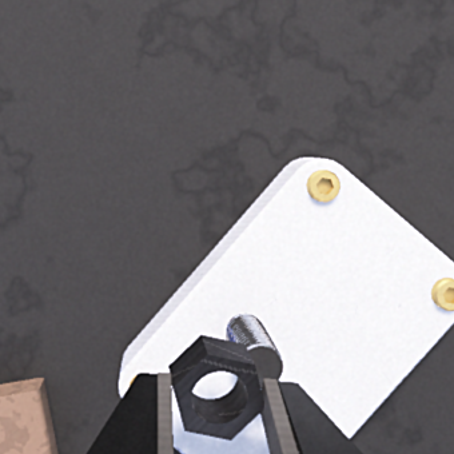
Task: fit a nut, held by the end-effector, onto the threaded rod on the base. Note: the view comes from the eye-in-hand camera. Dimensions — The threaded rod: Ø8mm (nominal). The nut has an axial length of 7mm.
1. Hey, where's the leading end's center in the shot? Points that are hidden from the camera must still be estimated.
(211, 374)
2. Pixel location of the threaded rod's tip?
(261, 367)
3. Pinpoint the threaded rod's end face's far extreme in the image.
(268, 388)
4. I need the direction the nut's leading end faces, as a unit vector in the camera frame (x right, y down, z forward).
[-0.07, -0.17, 0.98]
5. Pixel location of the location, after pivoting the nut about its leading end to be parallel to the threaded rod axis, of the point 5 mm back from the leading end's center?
(214, 387)
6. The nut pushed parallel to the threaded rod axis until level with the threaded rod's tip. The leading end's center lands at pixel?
(209, 364)
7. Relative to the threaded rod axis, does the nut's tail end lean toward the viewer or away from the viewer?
Away
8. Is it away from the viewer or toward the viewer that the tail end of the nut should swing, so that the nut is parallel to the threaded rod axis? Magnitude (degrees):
Toward, 9 degrees
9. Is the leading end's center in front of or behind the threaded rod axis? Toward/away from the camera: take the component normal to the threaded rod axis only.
In front
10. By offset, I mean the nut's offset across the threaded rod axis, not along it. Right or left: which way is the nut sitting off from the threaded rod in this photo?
left
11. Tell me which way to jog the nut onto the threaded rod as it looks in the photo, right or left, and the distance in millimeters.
Right, 8 millimeters
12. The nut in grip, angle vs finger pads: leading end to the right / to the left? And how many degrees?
Left, 4 degrees
